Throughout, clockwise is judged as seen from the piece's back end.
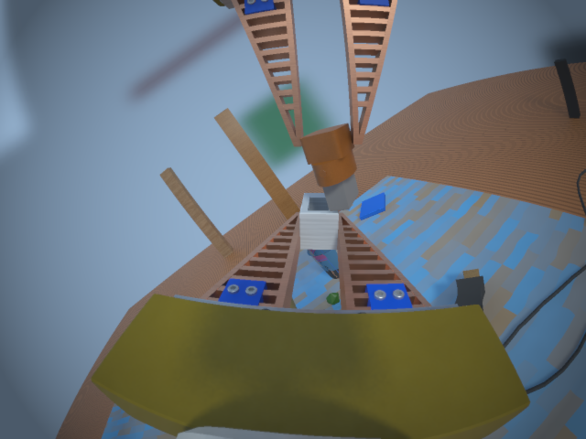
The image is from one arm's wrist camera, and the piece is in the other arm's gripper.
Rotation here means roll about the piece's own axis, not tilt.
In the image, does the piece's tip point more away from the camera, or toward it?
Away
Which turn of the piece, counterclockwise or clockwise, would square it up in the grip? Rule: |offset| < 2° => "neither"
Counterclockwise
